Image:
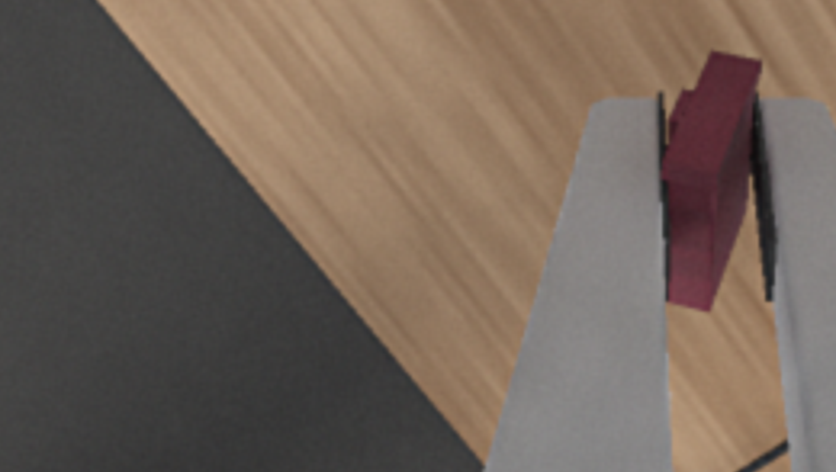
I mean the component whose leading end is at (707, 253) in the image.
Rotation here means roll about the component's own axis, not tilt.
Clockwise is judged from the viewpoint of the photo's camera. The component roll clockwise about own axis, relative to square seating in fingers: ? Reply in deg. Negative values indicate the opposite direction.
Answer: 18
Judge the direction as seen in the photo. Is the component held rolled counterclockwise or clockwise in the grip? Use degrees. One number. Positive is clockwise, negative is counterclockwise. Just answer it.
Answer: 18
